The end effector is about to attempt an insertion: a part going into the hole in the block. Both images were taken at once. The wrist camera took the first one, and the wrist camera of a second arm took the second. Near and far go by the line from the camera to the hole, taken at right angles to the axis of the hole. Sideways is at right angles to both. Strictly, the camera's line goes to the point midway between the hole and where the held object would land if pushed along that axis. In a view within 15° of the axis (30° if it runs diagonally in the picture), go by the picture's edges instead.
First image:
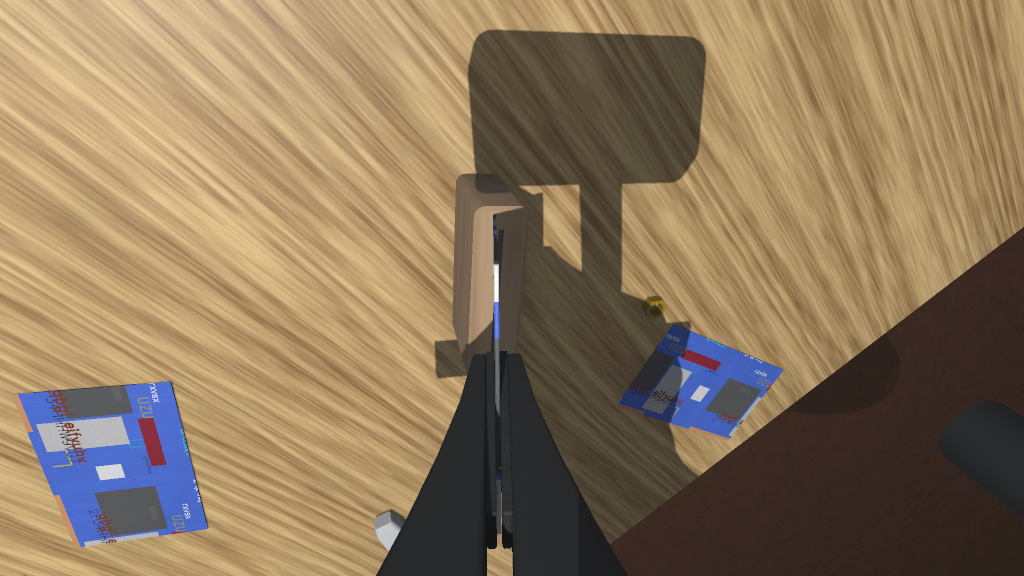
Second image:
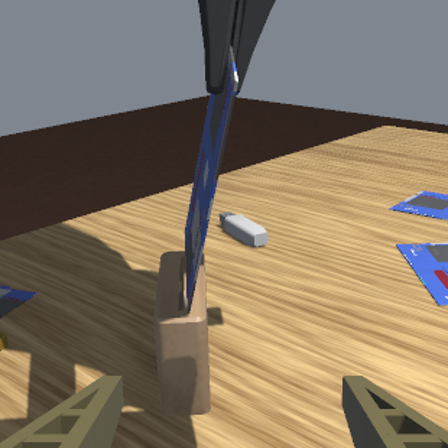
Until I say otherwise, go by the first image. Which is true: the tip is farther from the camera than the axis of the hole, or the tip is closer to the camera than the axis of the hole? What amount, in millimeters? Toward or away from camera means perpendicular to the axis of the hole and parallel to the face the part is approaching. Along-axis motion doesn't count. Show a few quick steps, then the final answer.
The first image: tip at (495, 294), hole at (496, 301)
The second image: tip at (186, 270), hole at (181, 281)
Let g be the gap along the axis, d the offset away from the first image's camera, and s the offset to the right in the first image
s ≈ 0.6 mm
In the first image it looks -2.4 mm out along the axis: 0.52 g + 0.86 d = -2.4
In the second image it looks 4.1 mm out along the axis: 0.92 g + 0.36 d - 0.15 s = 4.1
Solving: g = 7.4 mm, d = -7.3 mm
=> 7.3 mm closer
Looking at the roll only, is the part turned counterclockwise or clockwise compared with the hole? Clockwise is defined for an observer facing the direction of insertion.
counterclockwise
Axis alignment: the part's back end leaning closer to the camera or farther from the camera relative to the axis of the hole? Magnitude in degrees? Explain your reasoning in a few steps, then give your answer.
Tip at (495, 294)
50 mm back along its center line: (496, 343)
If it were straight, that would be at (536, 382)
The difference has a component of 46.5 px closer to the camera
At about 3.12 px/mm, that's 46.5 / 3.12 = 14.9 mm
Its back end leans asin(14.9 / 50) = 17° that way, so its tip points farther from the camera
=> 17° closer
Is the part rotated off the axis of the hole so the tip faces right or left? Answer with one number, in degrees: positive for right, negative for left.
6
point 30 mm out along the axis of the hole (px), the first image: (517, 347)
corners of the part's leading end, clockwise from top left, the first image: (493, 218), (495, 218), (497, 365), (494, 365)
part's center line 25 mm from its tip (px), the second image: (197, 214)
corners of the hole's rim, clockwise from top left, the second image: (180, 256), (185, 256), (183, 309), (178, 309)
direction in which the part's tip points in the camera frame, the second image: [-0.20, 0.74, 0.65]
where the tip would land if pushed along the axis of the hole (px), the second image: (187, 287)
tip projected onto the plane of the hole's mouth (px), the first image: (490, 284)
